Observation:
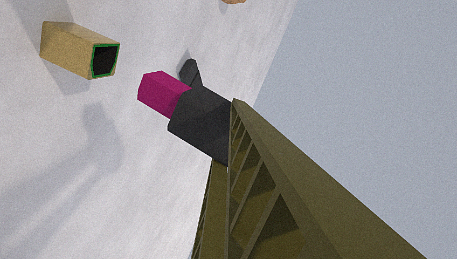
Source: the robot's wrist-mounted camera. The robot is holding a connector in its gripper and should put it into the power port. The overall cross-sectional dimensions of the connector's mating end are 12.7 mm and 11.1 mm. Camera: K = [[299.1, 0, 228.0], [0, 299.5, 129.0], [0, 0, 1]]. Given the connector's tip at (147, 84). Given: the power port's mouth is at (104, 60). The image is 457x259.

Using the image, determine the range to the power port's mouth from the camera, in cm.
13.4 cm
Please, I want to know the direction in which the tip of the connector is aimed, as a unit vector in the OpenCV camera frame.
[-0.85, -0.51, 0.12]
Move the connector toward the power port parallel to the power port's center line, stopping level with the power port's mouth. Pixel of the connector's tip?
(97, 61)
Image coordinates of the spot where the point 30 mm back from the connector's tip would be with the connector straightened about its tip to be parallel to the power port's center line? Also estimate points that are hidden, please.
(218, 116)
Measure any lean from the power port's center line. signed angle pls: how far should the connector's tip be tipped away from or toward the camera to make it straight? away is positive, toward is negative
+3°
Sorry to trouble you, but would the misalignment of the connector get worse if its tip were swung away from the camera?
No
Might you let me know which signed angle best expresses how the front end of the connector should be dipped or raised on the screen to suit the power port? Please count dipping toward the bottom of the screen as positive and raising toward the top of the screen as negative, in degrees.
+6°
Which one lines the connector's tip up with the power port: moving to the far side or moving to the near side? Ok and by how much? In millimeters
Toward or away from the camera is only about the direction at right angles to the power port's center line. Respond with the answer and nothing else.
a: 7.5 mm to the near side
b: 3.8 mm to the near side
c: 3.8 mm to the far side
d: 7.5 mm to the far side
c
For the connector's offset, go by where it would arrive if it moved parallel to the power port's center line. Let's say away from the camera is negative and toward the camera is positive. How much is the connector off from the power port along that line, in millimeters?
+3.8 mm
